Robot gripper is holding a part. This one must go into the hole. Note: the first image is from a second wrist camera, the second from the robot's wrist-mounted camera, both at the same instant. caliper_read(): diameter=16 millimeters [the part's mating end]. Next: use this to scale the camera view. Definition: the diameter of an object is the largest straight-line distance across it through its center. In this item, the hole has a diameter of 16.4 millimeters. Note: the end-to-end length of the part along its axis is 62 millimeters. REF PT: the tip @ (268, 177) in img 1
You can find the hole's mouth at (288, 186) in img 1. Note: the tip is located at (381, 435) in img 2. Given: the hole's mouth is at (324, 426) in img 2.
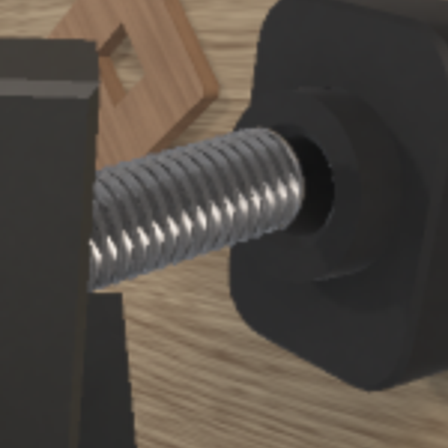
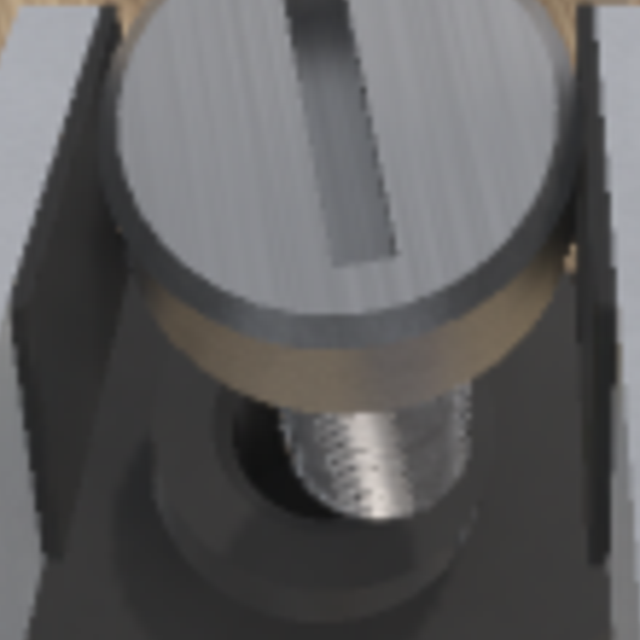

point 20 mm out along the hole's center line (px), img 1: (193, 198)
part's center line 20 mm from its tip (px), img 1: (166, 208)
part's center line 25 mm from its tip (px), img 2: (366, 327)
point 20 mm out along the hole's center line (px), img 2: (341, 340)
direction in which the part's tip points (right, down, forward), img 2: [0.00, 0.43, 0.90]
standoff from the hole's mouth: 9.5 mm
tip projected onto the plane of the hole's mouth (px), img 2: (371, 471)
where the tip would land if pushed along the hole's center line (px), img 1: (312, 172)
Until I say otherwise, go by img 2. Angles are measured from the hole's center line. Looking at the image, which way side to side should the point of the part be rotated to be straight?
Left
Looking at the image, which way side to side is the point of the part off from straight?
Right
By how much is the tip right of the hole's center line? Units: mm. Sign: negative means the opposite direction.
5.0
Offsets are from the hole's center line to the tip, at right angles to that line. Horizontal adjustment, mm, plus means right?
-5.0 mm
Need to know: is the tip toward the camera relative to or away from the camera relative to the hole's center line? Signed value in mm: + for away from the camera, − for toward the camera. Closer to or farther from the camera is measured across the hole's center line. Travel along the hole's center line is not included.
-3.2
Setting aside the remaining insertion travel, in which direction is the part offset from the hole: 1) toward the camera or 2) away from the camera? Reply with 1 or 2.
1
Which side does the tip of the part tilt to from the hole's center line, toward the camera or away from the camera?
away
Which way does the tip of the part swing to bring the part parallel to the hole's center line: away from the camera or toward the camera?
toward
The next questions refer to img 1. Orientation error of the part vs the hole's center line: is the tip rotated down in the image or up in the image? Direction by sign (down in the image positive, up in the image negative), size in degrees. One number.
-7.7
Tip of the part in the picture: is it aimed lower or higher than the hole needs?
higher
